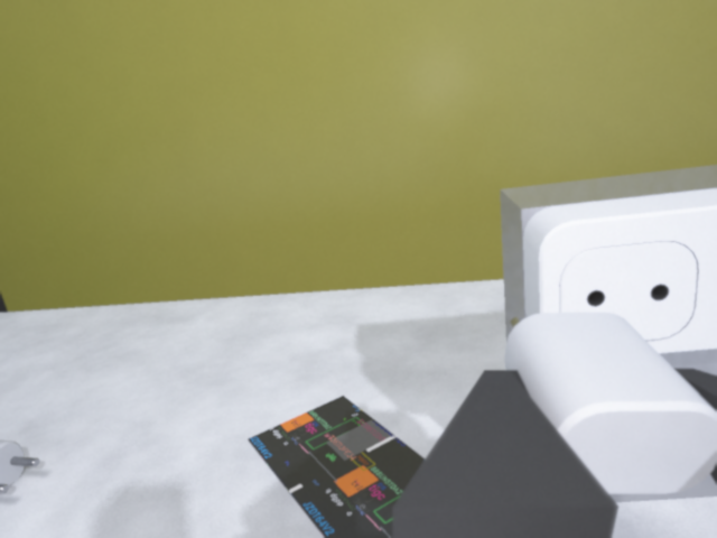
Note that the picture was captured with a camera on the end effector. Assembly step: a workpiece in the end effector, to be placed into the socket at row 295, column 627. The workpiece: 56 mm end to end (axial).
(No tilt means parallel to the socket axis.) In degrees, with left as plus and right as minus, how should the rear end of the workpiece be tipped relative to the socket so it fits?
+2°

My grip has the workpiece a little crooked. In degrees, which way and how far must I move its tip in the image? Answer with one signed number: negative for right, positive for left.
-2°

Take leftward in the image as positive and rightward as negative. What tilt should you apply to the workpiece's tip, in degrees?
-2°

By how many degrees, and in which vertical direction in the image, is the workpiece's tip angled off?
3° up

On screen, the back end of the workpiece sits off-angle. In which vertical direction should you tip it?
Up

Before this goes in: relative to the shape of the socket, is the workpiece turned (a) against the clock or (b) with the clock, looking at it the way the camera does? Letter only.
b

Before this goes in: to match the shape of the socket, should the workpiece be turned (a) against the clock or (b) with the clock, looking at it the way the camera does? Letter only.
a

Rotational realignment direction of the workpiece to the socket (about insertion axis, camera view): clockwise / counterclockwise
counterclockwise

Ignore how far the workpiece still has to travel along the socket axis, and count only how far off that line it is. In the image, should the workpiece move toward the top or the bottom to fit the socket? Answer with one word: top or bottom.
top

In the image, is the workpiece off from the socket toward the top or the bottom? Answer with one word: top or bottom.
bottom

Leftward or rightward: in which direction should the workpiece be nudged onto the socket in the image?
Rightward

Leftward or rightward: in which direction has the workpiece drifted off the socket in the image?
Leftward
